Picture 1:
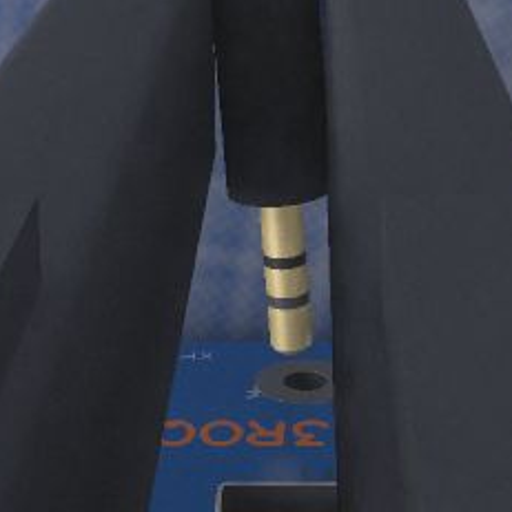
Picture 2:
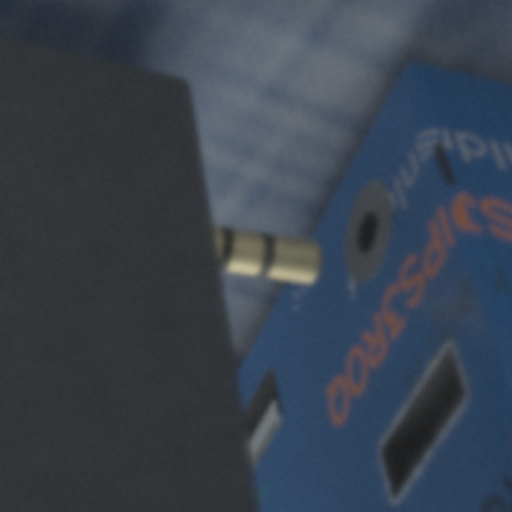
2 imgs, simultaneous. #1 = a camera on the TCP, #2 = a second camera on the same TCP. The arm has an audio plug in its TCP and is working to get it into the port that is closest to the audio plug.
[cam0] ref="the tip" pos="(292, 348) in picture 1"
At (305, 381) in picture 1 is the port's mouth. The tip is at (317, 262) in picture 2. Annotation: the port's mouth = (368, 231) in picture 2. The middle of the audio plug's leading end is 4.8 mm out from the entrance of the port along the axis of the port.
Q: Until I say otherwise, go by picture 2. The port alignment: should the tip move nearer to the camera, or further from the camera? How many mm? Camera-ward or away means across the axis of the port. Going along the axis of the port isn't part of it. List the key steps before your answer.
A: Picture 2: tip at (317, 262), port at (368, 231)
Picture 1: tip at (292, 348), port at (305, 381)
Let g be the gap along the axis, d the offset away from picture 2's camera, and s the offset downward in picture 2
s ≈ 3.4 mm
In picture 2 it looks 3.5 mm out along the axis: 0.92 g + 0.4 d - 0.01 s = 3.5
In picture 1 it looks -1.1 mm across the axis (right is positive): -0.64 d - 0.77 s = -1.1
Solving: g = 4.9 mm, d = -2.4 mm
Answer: further, 2.4 mm
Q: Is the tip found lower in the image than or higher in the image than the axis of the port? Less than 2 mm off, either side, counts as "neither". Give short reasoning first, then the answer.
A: Tip at (317, 262), port at (368, 231)
Gap along the axis ≈ 4.8 mm
Pushed straight in, it lands at (371, 273)
Its miss has a component of 40.3 px toward the bottom of the picture
Scale that way ≈ 11.98 px/mm
Offset = 40.3 / 11.98 = 3.4 mm
Answer: lower
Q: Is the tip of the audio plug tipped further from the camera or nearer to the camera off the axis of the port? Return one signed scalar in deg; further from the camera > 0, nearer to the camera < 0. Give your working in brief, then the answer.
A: If it were straight, the audio plug would be seen about 68° from end-on
It's seen about 71° from end-on
Its rear end leans 71 - 68 = 3° further from the camera, so its tip points nearer to the camera
Answer: -3
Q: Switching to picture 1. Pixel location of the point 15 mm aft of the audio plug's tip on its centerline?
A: (278, 178)
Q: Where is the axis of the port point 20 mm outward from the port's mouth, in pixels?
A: (305, 161)
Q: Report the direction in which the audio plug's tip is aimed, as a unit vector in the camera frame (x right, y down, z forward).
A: [0.07, 0.98, 0.21]
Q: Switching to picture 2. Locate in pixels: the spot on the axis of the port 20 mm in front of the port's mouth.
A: (144, 184)
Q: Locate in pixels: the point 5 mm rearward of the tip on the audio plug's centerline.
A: (259, 253)
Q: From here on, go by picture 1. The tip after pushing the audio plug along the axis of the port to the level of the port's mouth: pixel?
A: (292, 401)
